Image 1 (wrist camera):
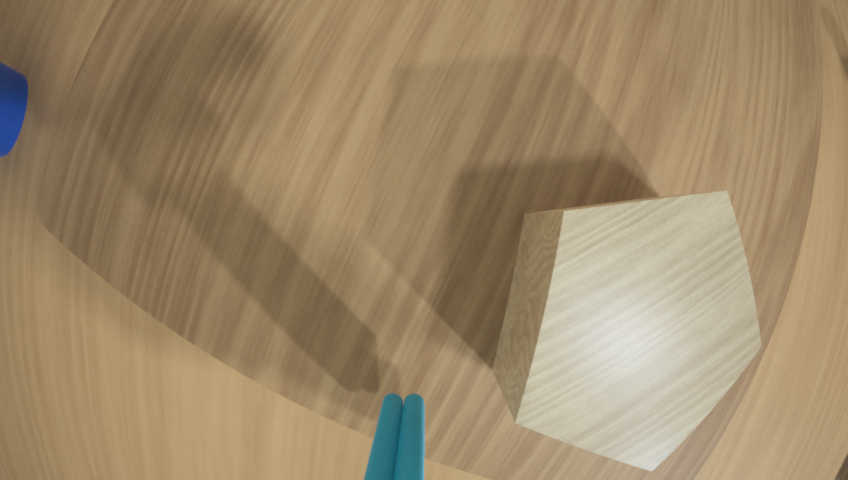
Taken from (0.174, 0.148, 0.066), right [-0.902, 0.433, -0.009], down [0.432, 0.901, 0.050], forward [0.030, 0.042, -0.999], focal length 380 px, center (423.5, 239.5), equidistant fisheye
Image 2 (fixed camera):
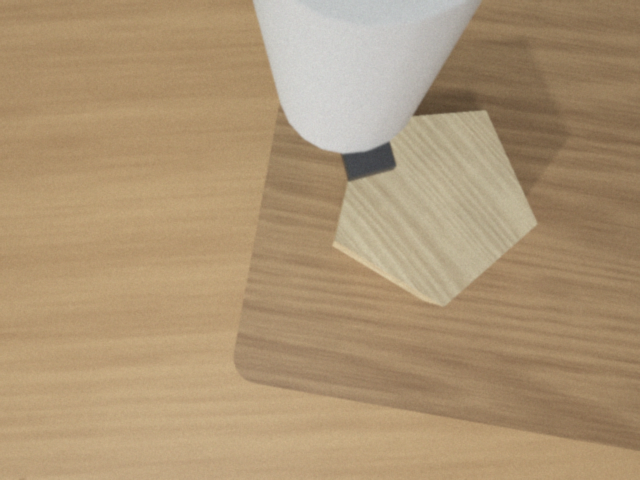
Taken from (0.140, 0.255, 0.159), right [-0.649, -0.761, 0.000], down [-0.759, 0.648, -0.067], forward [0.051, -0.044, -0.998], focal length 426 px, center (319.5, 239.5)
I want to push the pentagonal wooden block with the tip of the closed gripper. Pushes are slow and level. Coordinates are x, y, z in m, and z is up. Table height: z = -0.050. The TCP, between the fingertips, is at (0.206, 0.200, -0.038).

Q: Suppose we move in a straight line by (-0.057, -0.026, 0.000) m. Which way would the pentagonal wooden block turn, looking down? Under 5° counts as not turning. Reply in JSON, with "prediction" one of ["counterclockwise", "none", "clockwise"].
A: {"prediction": "clockwise"}

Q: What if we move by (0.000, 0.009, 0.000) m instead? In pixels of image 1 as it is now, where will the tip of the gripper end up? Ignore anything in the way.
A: (416, 442)

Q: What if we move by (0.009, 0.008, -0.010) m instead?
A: (393, 432)

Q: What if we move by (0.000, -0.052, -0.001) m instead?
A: (325, 272)

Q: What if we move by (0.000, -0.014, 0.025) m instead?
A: (371, 427)
